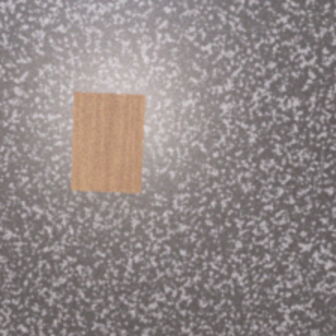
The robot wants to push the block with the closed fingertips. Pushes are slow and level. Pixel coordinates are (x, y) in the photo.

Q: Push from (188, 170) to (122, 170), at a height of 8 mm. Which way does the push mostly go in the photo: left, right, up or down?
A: left

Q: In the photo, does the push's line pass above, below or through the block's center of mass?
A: Below it

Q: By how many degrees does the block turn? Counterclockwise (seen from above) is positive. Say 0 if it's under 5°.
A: -26
